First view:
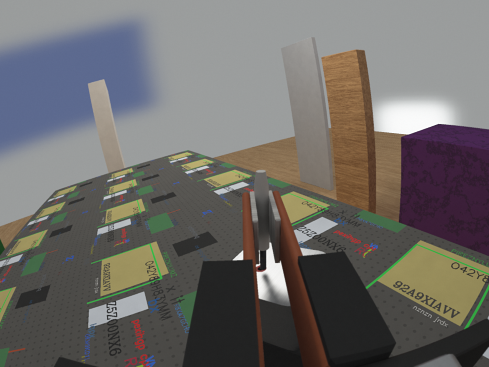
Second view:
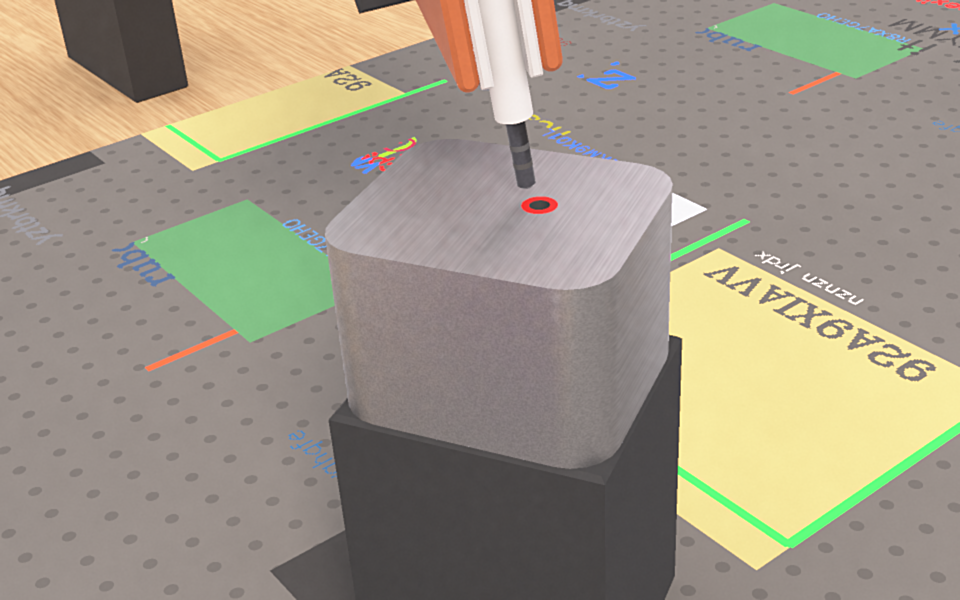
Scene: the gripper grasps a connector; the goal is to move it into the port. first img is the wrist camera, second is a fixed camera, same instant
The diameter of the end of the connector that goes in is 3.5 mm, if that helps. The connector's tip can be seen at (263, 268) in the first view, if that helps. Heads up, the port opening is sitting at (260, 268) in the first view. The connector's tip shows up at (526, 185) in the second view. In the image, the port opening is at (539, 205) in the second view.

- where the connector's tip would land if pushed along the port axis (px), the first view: (263, 272)

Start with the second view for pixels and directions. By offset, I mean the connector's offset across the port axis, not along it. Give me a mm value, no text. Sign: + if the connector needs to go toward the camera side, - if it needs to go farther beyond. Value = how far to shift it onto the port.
3.3
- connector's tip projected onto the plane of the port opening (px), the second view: (527, 197)

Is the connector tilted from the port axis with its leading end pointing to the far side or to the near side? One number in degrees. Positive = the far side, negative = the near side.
1
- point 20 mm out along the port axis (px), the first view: (255, 238)
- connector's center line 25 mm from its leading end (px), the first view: (262, 228)
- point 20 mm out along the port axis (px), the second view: (535, 101)
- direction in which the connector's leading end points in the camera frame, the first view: [0.05, 0.94, 0.33]
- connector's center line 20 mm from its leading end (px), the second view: (508, 83)

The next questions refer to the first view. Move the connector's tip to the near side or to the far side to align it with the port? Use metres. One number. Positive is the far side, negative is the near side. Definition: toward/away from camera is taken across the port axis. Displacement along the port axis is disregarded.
0.0037

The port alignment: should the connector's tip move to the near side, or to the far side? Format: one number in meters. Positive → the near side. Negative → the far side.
-0.0037
